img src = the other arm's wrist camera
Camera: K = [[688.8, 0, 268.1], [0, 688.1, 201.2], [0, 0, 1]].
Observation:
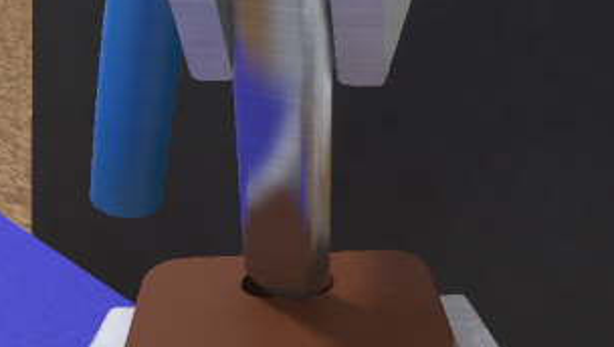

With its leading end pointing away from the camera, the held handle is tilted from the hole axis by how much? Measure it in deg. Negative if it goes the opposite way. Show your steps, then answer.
If it were straight, the held handle would be seen about 54° from end-on
It's seen about 51° from end-on
Its tail end leans 54 - 51 = 3° nearer to the camera, so its leading end points further from the camera
=> 3
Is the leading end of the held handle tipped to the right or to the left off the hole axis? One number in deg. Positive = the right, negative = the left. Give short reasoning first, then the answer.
Leading end at (286, 290)
30 mm back along its center line: (283, 140)
If it were straight, that would be at (280, 136)
The difference has a component of 2.9 px to the right
At about 6.32 px/mm, that's 2.9 / 6.32 = 0.5 mm
Its tail end leans asin(0.5 / 30) = 1° that way, so its leading end points to the left
=> -1
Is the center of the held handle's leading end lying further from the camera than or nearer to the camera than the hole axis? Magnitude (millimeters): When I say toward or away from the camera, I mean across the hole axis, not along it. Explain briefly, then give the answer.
Leading end at (286, 290), hole at (287, 282)
Gap along the axis ≈ 0.4 mm
Pushed straight in, it lands at (286, 291)
Its miss has a component of 9.6 px nearer to the camera
Scale that way ≈ 3.21 px/mm
Offset = 9.6 / 3.21 = 3.0 mm
=> nearer, 3.0 mm
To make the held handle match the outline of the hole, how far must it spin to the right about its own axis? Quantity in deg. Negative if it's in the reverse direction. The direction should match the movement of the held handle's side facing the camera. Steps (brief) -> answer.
Across its leading end, its midline runs from (263, 282) to (311, 297)
Matched to the hole, that would run from (260, 290) to (313, 289)
So it's rolled about 29° to the left
=> 29
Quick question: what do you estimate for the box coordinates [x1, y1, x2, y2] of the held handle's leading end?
[262, 278, 312, 302]
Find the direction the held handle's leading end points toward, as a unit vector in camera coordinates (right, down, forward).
[0.03, 0.85, 0.52]
